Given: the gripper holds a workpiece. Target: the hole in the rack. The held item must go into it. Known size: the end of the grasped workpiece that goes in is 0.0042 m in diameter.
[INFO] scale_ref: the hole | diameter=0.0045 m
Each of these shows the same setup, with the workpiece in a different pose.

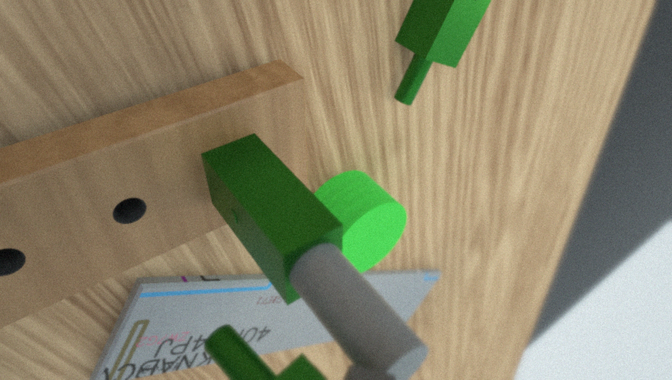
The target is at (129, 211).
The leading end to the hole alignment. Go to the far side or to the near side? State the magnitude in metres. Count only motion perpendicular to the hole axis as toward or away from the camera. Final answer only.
0.0031 m to the near side

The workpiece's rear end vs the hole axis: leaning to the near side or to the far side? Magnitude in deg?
5° to the far side

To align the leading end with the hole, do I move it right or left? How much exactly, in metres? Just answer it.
0.0017 m left

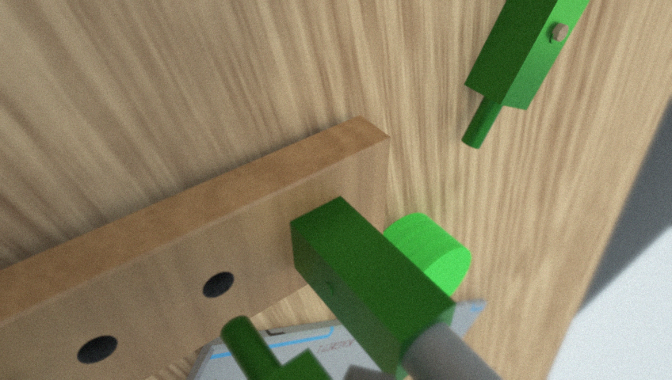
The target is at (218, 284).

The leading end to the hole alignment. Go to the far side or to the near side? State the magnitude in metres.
0.0009 m to the far side

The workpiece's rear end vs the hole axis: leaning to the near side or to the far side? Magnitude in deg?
1° to the far side

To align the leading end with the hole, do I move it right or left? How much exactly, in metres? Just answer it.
0.0013 m right

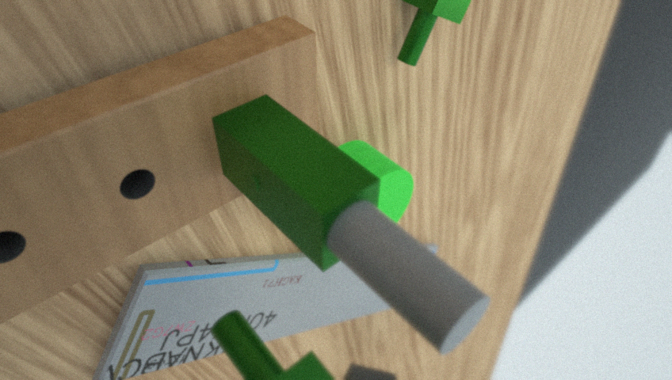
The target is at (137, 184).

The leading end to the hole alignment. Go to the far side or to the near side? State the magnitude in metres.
0.0076 m to the near side

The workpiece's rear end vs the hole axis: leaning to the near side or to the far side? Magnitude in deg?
9° to the far side

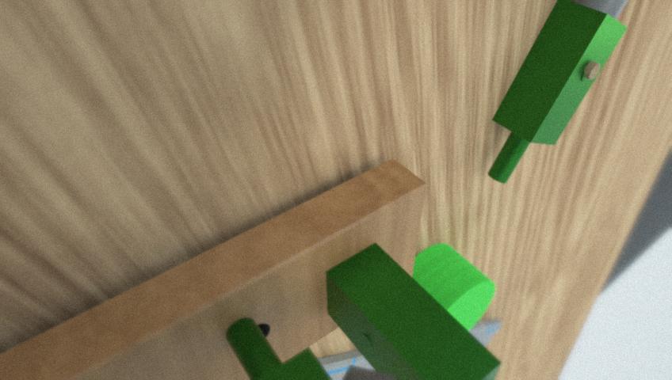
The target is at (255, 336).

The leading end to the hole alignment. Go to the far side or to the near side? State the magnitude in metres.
0.0042 m to the far side

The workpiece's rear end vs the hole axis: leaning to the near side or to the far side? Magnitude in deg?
3° to the near side

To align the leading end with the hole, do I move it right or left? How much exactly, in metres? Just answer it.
0.0011 m right

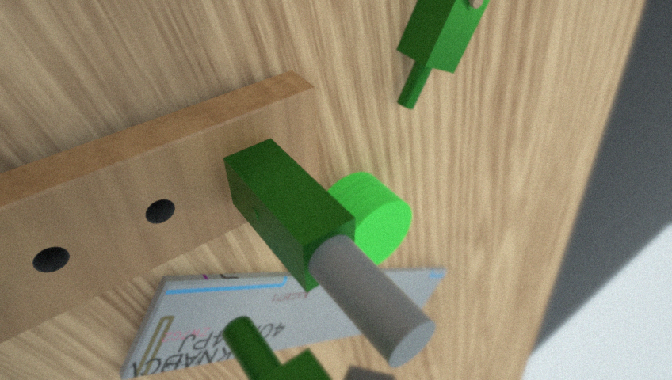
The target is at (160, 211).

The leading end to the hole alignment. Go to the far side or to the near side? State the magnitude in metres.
0.0000 m

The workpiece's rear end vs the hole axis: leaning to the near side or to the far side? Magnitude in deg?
0°

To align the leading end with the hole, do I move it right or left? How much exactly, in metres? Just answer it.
0.0000 m

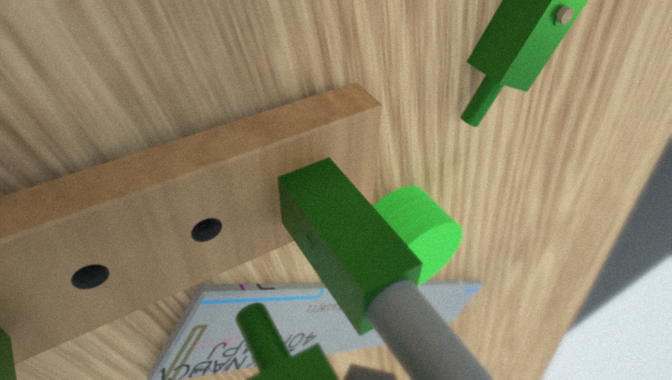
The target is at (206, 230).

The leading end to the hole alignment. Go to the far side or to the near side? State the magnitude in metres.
0.0001 m to the near side

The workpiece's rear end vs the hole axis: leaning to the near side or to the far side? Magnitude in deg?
1° to the near side

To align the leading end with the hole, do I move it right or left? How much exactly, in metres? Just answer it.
0.0001 m right

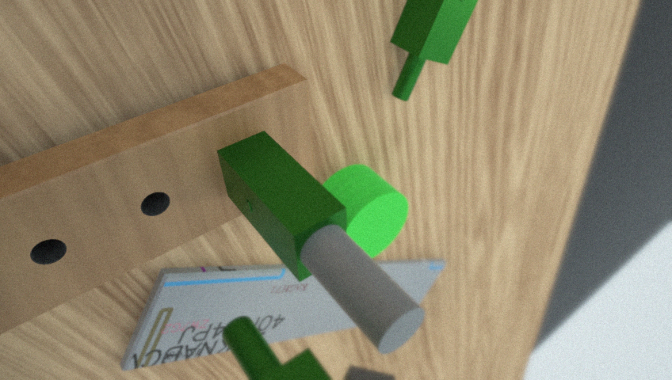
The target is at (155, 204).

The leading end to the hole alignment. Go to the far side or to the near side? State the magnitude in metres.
0.0001 m to the near side

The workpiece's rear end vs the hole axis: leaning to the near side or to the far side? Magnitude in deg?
0°

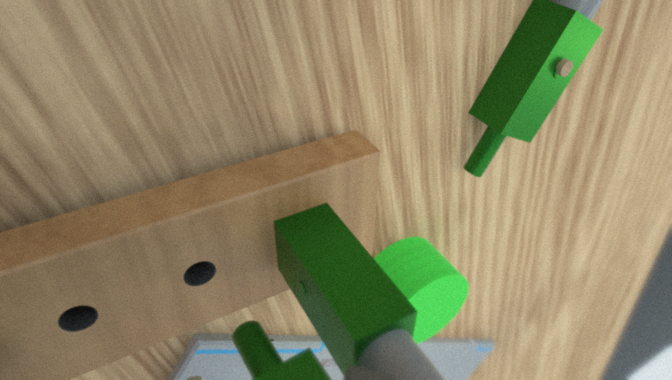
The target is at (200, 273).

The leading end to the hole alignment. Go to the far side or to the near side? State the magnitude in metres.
0.0014 m to the near side

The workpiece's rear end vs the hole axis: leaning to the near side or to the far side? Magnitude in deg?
4° to the near side

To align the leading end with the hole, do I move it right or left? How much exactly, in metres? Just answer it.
0.0024 m left
